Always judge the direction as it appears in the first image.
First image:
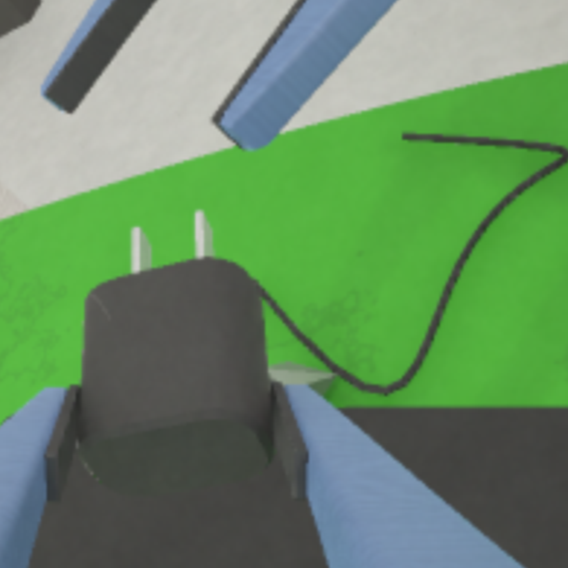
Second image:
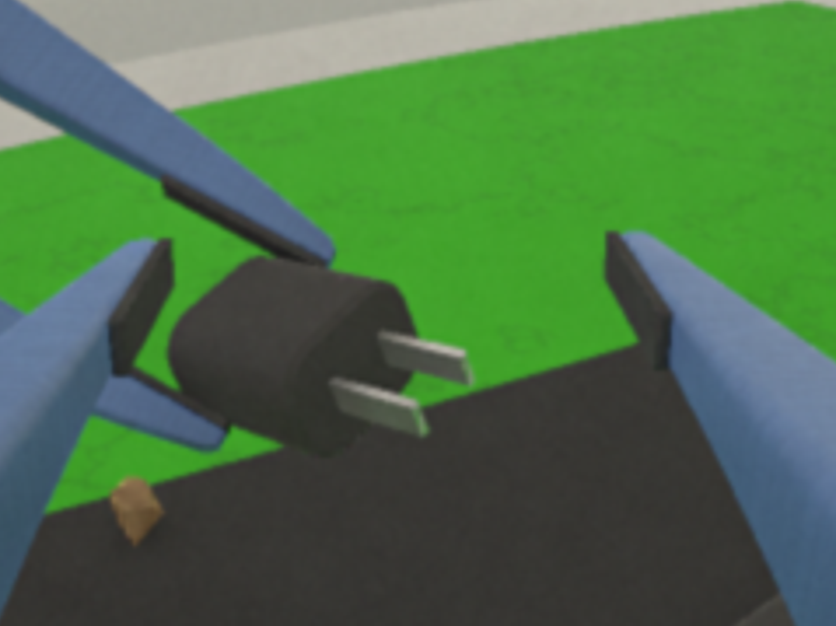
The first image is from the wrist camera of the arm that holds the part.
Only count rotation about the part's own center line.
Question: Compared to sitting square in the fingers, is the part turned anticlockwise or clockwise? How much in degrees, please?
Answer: 19.1° anticlockwise

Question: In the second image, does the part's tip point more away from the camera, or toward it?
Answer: toward

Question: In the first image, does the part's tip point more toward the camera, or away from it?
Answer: away
